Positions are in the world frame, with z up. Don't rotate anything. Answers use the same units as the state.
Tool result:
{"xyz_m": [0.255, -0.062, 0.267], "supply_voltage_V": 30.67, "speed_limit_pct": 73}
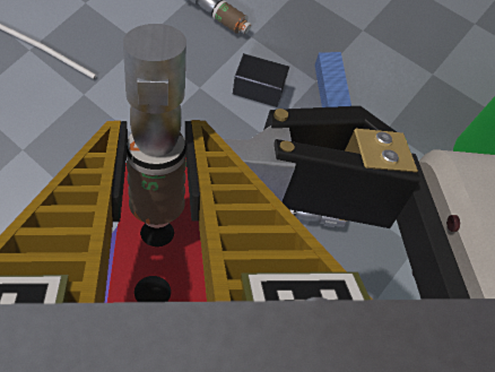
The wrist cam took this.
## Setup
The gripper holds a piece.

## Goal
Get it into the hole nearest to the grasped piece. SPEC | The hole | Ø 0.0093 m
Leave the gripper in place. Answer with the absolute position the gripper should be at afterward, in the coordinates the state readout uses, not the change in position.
[0.255, -0.062, 0.267]
